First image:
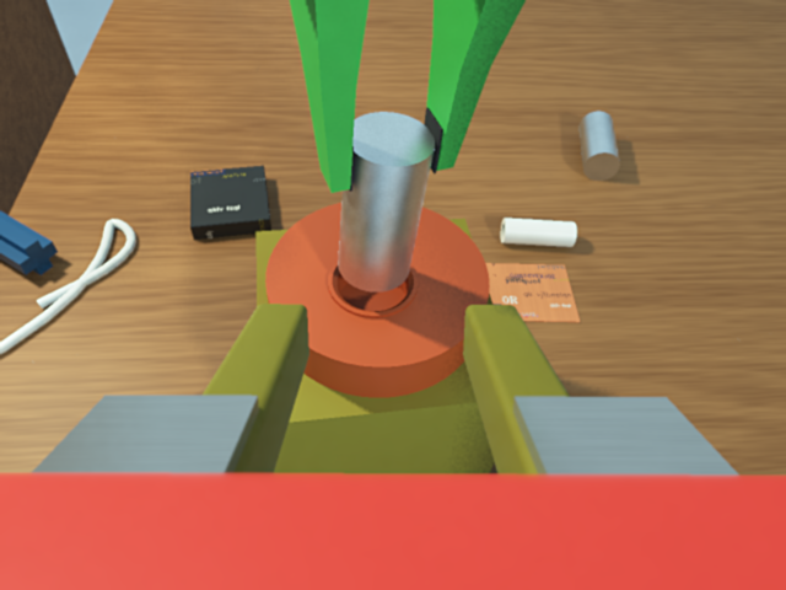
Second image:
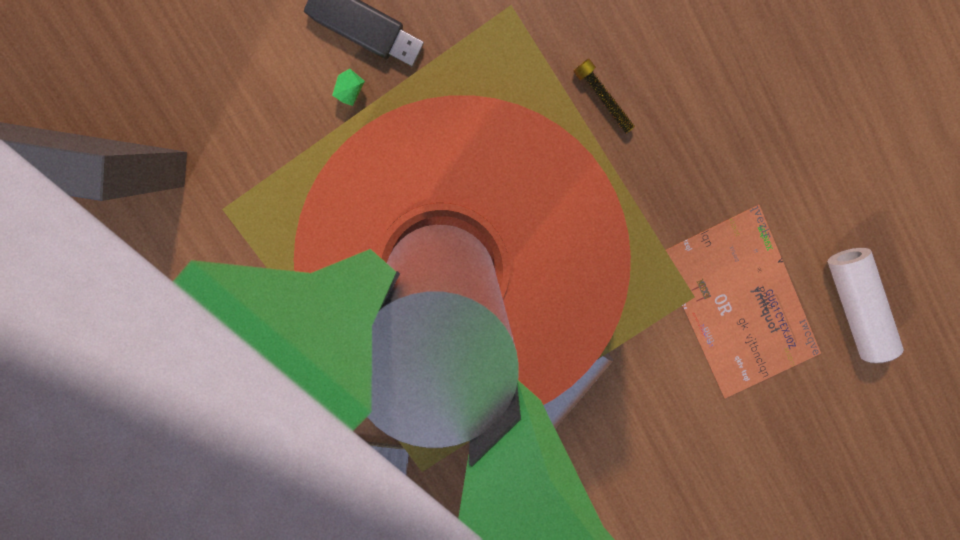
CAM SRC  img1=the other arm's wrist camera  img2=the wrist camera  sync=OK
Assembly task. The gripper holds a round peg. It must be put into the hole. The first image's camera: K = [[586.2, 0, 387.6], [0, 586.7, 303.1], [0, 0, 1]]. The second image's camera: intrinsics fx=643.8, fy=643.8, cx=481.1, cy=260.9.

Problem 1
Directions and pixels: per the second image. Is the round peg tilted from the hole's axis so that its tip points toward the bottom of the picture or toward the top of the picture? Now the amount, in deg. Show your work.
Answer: Tip at (440, 278)
50 mm back along its center line: (436, 347)
If it were straight, that would be at (429, 334)
The difference has a component of 13.3 px toward the bottom of the picture
At about 4.99 px/mm, that's 13.3 / 4.99 = 2.7 mm
Its back end leans asin(2.7 / 50) = 3° that way, so its tip points toward the top of the picture
Answer: 3° up
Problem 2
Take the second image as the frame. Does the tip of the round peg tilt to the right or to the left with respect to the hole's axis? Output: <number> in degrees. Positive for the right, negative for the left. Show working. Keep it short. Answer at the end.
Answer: Tip at (440, 278)
50 mm back along its center line: (436, 347)
If it were straight, that would be at (429, 334)
The difference has a component of 6.6 px to the right
At about 5.21 px/mm, that's 6.6 / 5.21 = 1.3 mm
Its back end leans asin(1.3 / 50) = 1° that way, so its tip points to the left
Answer: -1
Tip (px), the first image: (373, 264)
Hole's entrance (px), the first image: (373, 279)
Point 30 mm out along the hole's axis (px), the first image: (375, 228)
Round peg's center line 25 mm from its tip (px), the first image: (379, 219)
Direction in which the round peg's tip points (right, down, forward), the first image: [-0.11, 0.63, 0.77]
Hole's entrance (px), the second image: (441, 270)
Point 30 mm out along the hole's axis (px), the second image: (437, 296)
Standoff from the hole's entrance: 9.8 mm
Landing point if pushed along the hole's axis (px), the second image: (441, 271)
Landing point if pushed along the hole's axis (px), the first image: (373, 280)
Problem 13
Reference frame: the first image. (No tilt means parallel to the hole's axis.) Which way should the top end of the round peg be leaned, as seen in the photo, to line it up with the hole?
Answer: Left
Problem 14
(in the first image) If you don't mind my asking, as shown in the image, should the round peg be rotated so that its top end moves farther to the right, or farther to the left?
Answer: Its top end should move 3° farther to the left.
